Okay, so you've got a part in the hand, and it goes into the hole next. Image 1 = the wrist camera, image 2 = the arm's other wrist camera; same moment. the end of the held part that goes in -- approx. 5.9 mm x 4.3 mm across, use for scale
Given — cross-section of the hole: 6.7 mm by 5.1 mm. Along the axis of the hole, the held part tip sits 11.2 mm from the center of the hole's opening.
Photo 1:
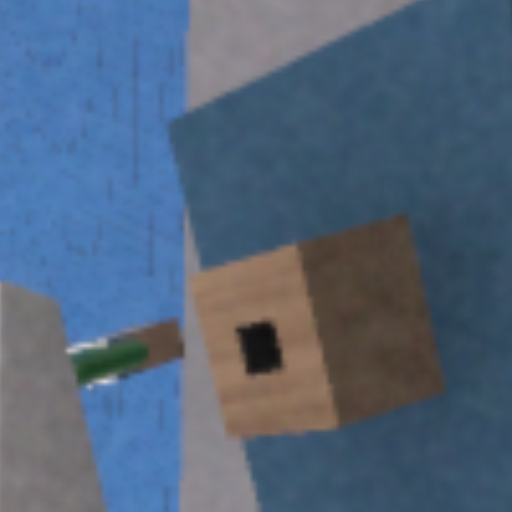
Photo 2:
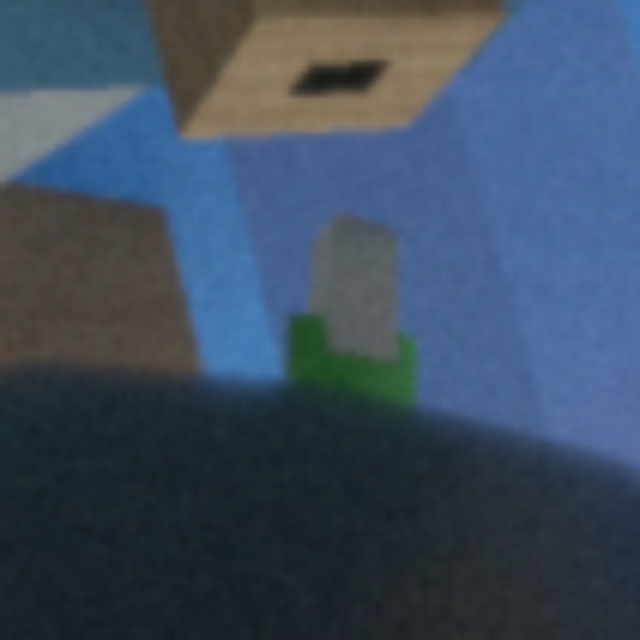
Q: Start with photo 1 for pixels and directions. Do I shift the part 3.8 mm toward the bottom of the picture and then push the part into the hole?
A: No. Tilt the part's tail end 17° away from the viewer, pivoting on its leading end. Twist it 3° anticlockwise, as seen from its tail end. Then make that move, and guide it straight in.
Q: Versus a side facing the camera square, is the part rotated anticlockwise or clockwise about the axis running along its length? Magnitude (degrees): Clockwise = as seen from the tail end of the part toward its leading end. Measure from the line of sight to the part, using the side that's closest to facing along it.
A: Unclear from this view: probably between 36° clockwise and 2° anticlockwise. I'd look again from closer, or from another side.
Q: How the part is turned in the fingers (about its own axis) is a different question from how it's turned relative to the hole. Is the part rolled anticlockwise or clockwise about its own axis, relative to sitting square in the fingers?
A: clockwise
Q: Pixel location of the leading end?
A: (166, 339)
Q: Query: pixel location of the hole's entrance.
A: (259, 348)
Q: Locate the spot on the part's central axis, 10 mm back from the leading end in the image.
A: (104, 360)
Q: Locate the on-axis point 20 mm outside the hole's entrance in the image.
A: (105, 395)
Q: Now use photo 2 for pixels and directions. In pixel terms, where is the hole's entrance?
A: (339, 78)
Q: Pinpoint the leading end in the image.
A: (355, 227)
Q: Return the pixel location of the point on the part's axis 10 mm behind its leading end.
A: (352, 341)
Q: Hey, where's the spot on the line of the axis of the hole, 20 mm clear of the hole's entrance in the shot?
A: (401, 311)
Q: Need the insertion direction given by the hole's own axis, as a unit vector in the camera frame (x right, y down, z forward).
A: [-0.26, -0.95, 0.17]
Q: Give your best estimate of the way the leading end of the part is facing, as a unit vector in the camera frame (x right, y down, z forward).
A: [0.00, -0.95, 0.32]
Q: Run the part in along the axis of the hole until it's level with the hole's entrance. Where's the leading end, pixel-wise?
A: (321, 100)
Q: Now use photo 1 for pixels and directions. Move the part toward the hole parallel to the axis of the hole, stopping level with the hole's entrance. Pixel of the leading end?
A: (251, 314)
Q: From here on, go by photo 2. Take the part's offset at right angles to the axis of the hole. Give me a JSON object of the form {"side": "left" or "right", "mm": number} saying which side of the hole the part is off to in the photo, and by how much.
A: {"side": "left", "mm": 1.8}
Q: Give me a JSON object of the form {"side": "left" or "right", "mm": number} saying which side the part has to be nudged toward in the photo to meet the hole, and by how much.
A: {"side": "right", "mm": 1.8}
